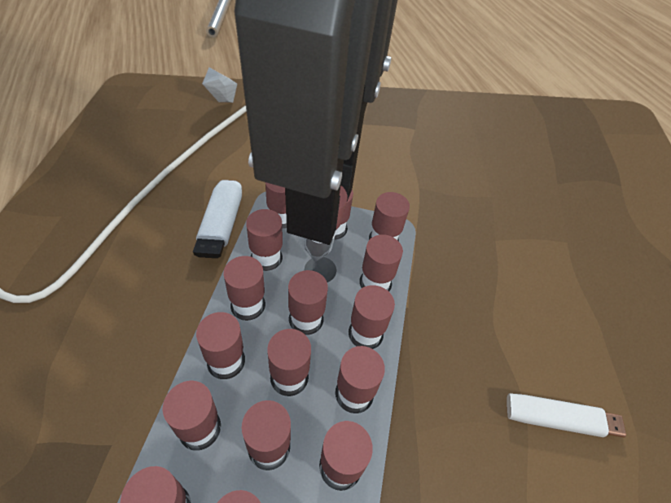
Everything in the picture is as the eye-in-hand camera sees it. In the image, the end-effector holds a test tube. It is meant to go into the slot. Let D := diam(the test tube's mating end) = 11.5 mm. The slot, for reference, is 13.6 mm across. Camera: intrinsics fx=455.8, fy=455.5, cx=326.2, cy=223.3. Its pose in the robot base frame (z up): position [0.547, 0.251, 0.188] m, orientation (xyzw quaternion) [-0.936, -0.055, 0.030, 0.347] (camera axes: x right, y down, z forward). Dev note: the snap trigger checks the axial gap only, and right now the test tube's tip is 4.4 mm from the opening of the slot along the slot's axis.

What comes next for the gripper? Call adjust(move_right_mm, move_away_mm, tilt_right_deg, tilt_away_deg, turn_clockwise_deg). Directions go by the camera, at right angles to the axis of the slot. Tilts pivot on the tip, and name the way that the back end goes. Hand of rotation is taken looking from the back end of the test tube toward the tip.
adjust(2.5, -2.7, -3, 4, 0)
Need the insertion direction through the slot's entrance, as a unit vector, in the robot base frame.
[-0.08, 0.01, -1.00]
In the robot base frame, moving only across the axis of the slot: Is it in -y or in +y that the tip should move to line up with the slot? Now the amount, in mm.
3 mm -y
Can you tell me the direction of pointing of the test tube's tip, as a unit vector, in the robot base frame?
[-0.15, 0.07, -0.99]
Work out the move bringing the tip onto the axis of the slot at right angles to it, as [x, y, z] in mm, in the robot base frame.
[2.7, -2.5, -0.2]
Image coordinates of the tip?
(315, 257)
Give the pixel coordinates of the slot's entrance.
(320, 269)
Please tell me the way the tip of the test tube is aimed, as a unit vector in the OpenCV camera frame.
[-0.12, 0.58, 0.81]
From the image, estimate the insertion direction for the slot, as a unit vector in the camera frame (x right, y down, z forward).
[-0.06, 0.64, 0.77]
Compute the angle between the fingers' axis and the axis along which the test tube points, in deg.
5
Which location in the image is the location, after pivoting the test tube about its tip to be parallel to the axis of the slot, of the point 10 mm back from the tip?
(316, 243)
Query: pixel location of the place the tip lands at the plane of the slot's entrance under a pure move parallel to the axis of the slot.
(315, 264)
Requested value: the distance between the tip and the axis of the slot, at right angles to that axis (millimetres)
4
